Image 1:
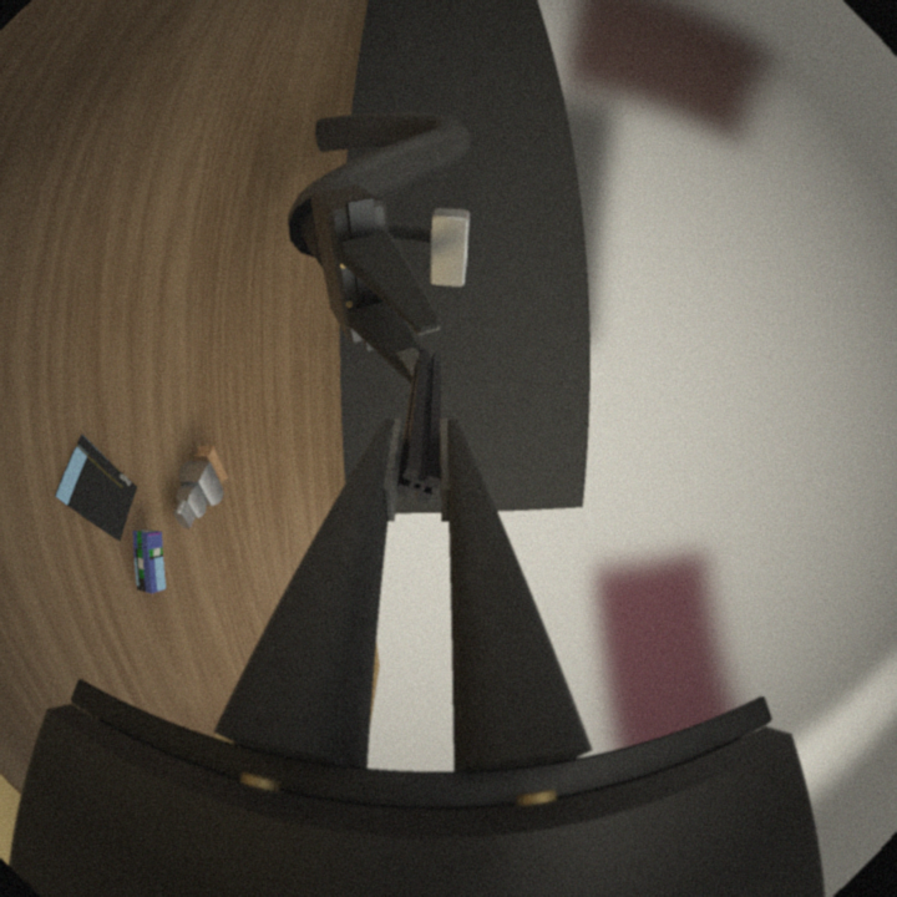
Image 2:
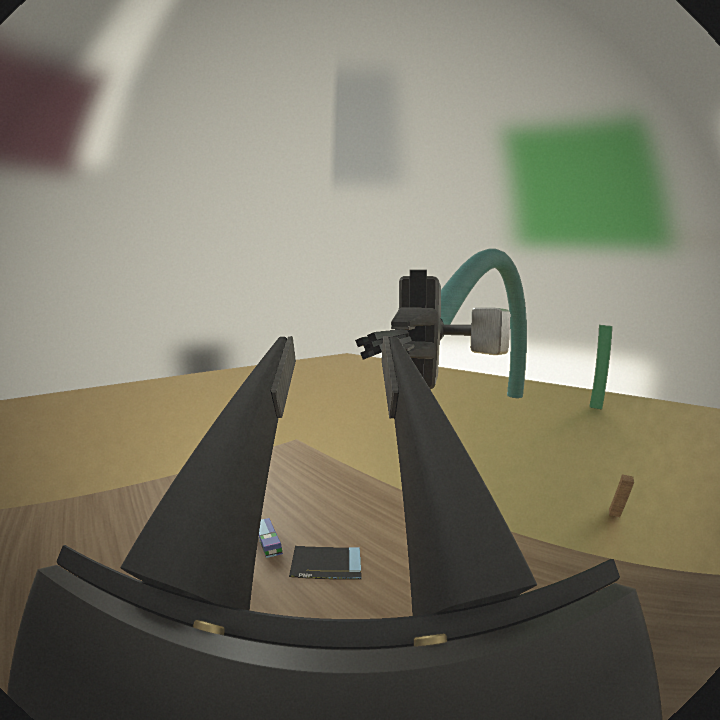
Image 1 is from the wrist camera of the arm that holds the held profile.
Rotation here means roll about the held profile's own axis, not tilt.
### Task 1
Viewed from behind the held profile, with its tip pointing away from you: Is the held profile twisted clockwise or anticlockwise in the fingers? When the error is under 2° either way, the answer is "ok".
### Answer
Clockwise
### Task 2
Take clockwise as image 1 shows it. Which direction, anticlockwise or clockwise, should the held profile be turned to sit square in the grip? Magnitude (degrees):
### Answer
Anticlockwise, 24°
